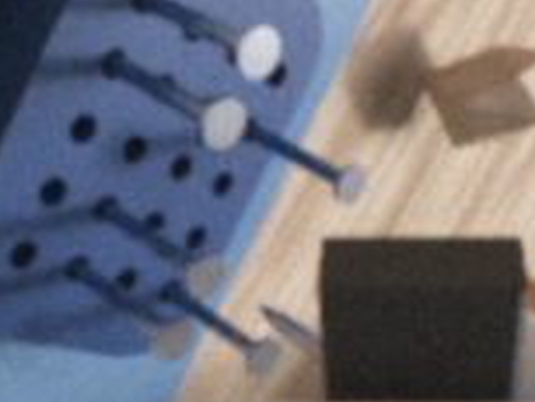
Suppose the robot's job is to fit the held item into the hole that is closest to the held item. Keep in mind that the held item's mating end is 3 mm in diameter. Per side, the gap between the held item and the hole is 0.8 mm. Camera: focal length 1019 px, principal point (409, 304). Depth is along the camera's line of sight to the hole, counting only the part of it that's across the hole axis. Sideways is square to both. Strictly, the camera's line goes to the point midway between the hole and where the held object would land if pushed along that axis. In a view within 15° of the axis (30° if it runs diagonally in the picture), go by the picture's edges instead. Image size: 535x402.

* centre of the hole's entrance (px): (153, 224)
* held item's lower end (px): (257, 305)
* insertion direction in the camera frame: [-0.74, -0.44, 0.51]
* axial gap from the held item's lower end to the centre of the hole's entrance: 25.4 mm
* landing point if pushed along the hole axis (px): (149, 233)
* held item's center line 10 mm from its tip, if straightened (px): (305, 337)
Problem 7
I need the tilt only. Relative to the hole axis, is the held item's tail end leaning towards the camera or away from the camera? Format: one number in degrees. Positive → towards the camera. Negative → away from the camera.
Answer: -2
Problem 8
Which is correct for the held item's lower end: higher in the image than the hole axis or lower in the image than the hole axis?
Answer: lower
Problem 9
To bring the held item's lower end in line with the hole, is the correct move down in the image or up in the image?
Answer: up
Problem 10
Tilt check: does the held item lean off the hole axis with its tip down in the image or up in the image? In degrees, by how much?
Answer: up, 1 deg
